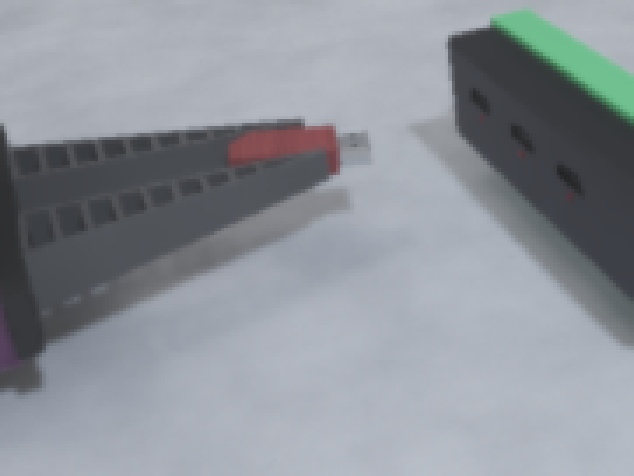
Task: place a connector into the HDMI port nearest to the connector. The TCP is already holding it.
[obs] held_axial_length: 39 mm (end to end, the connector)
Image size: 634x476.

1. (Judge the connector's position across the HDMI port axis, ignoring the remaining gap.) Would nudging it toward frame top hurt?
No
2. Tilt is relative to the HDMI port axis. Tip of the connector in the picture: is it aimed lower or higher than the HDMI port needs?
lower
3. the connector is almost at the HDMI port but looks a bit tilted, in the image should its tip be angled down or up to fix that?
its tip should be angled up.
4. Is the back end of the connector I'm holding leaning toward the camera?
No.
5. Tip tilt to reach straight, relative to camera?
9° away from the camera.
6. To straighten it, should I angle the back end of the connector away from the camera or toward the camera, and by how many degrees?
Toward the camera, 9 degrees
